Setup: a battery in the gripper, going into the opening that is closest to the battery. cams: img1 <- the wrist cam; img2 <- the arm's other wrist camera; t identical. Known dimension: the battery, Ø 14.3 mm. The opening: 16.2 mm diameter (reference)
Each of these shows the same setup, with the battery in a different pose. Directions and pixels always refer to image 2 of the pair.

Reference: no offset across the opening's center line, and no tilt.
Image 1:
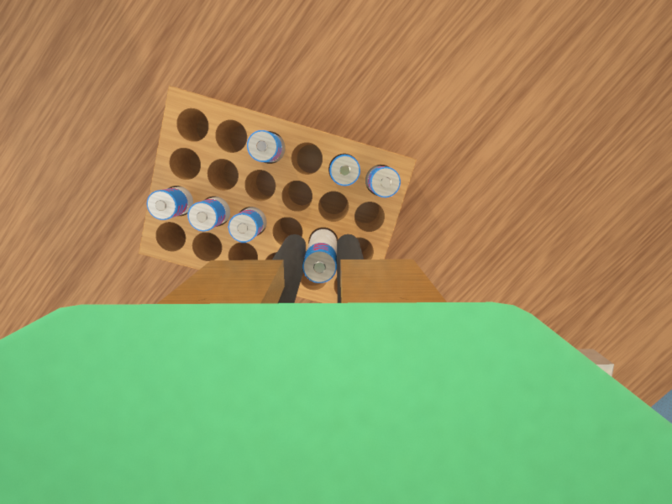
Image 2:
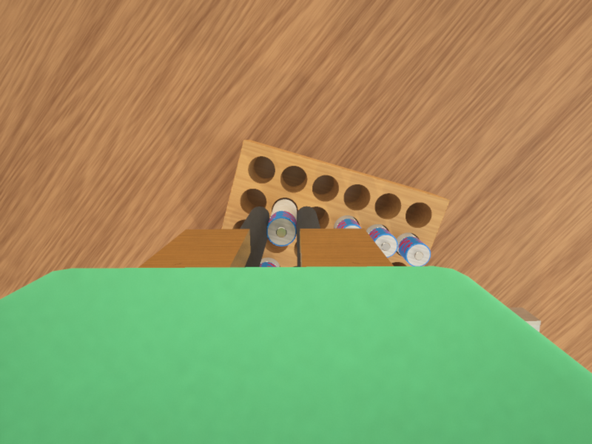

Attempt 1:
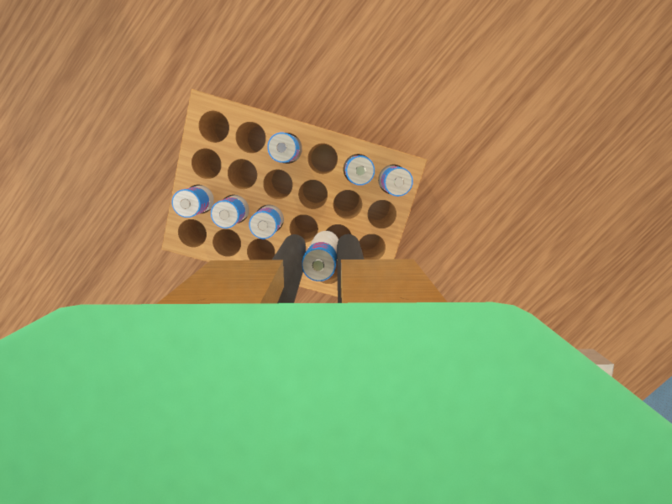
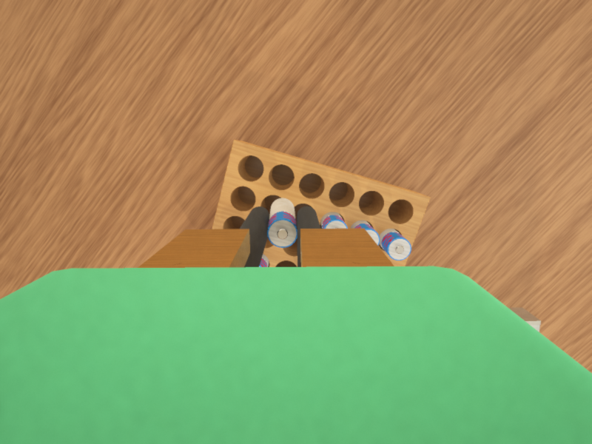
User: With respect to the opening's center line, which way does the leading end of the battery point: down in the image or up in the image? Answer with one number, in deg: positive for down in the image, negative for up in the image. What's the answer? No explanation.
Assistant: -3
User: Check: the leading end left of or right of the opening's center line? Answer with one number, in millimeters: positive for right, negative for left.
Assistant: 6.4
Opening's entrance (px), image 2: [273, 207]
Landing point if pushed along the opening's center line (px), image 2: [283, 206]
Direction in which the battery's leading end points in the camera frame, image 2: [-0.04, -0.26, 0.97]

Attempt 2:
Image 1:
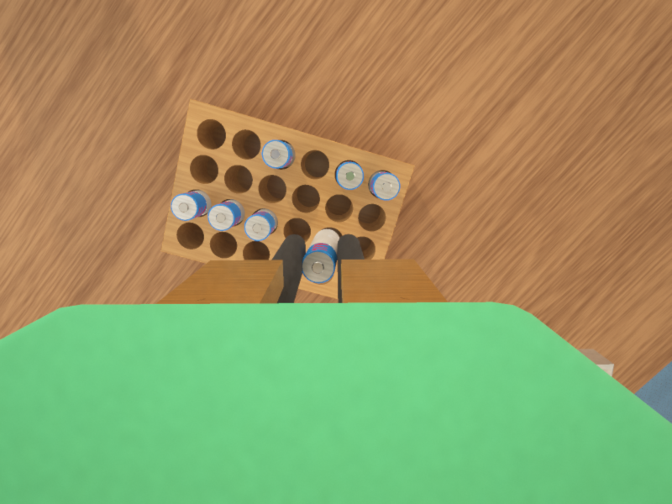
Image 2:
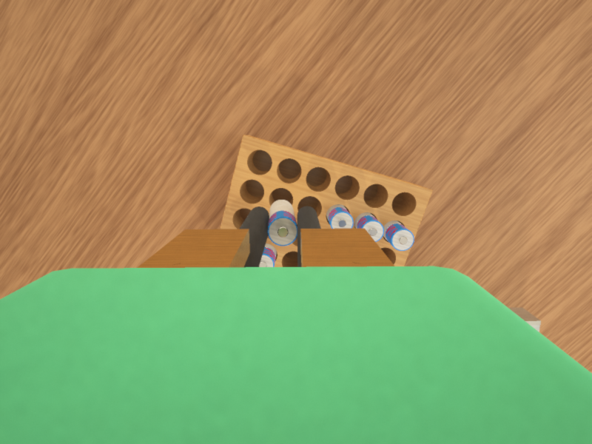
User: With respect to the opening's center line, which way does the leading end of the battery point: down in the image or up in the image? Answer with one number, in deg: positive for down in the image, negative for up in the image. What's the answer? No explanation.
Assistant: 0
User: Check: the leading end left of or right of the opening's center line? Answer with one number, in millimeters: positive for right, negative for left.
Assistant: 1.2
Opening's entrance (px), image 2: [281, 200]
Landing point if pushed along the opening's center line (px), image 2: [282, 205]
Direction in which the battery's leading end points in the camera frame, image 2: [-0.05, -0.22, 0.97]
